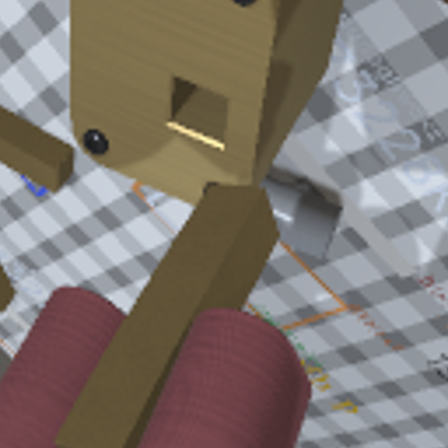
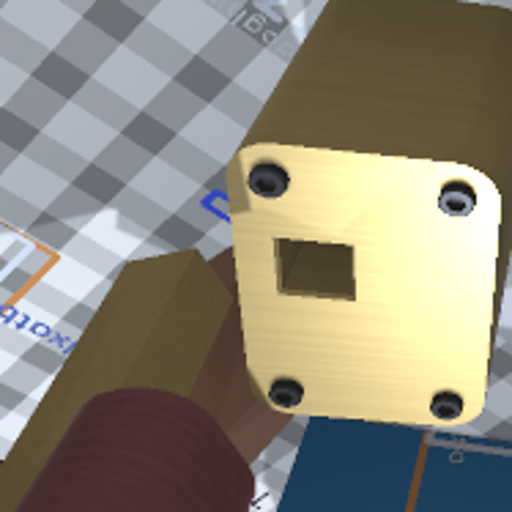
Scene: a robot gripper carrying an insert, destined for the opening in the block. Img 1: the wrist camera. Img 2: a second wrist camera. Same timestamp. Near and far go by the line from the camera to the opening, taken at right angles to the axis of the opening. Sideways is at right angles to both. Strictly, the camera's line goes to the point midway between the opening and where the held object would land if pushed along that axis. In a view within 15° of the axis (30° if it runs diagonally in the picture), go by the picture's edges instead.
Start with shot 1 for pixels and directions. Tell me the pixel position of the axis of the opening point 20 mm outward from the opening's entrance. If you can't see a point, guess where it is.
[137, 196]

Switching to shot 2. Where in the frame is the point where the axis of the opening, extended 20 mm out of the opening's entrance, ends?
[264, 392]

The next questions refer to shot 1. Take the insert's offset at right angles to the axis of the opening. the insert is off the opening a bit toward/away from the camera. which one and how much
away, 1.3 mm

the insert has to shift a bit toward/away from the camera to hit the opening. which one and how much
toward, 1.3 mm

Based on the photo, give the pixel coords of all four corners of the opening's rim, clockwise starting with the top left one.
[172, 77], [226, 100], [221, 146], [168, 123]

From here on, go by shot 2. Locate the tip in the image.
[182, 279]

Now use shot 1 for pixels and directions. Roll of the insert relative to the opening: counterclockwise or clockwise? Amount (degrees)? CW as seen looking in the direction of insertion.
counterclockwise, 23 degrees

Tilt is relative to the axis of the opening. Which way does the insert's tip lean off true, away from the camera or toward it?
Away

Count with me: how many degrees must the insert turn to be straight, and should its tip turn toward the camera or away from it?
2 degrees, toward the camera.

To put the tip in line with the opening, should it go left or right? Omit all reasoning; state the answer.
left

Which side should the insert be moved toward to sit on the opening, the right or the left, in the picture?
left

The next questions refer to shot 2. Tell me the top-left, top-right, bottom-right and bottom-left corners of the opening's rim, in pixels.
[277, 240], [350, 247], [351, 298], [281, 291]

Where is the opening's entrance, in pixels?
[315, 270]

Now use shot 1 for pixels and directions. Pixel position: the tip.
[246, 208]

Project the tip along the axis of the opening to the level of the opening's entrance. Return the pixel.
[268, 170]

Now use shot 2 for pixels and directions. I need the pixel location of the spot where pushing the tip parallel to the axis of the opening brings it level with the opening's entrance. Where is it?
[211, 228]

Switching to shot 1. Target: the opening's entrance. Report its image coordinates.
[196, 112]

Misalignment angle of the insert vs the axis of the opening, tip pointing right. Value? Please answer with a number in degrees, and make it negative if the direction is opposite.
+1

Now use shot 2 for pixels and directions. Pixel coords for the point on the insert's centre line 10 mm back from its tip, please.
[146, 345]

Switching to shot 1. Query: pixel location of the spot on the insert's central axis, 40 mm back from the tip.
[129, 419]
